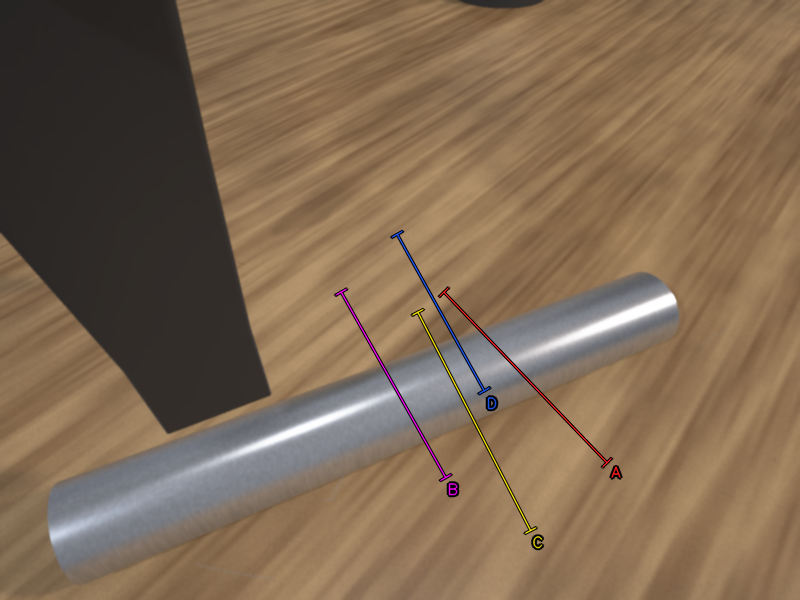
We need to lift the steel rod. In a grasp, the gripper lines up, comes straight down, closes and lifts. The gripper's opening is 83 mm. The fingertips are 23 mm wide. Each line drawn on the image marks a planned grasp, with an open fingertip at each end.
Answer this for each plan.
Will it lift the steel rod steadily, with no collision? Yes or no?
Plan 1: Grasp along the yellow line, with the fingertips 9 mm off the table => Yes
